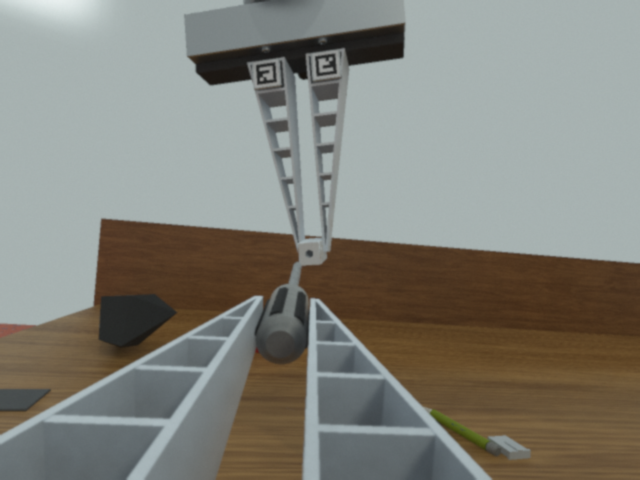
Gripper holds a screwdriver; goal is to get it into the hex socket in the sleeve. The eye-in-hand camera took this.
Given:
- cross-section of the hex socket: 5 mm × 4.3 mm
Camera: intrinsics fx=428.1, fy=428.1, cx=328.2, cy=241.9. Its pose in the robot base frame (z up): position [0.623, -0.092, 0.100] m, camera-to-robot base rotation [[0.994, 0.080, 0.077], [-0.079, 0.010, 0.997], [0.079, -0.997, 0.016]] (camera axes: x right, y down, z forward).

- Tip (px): (297, 265)
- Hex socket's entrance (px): (309, 253)
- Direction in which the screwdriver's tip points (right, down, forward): [-0.03, -0.13, 0.99]
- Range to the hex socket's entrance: 24.5 cm
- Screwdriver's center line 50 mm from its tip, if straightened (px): (270, 286)
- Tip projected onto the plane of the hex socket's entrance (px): (308, 257)
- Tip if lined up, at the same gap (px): (298, 261)

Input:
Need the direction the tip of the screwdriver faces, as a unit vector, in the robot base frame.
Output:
[0.04, 0.99, 0.15]

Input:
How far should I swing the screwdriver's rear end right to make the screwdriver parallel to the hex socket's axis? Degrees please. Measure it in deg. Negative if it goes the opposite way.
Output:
-10

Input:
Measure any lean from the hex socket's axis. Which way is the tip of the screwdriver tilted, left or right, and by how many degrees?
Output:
Left, 10 degrees

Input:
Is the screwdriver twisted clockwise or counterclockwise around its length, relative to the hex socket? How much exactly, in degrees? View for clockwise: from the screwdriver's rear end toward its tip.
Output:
Can't tell exactly from this view: somewhere between 7° clockwise and 26° counterclockwise. A closer look or another angle would help.

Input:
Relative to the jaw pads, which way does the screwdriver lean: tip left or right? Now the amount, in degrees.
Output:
0°

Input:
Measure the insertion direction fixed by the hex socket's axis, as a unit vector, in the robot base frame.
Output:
[0.20, 0.97, 0.13]

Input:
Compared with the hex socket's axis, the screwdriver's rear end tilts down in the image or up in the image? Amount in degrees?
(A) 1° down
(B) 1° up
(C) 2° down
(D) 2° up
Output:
C

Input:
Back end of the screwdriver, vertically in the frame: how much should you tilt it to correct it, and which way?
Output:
2°, up

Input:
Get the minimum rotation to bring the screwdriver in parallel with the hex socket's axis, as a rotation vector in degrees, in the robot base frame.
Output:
[-1, 1, -10]
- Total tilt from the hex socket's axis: 10°
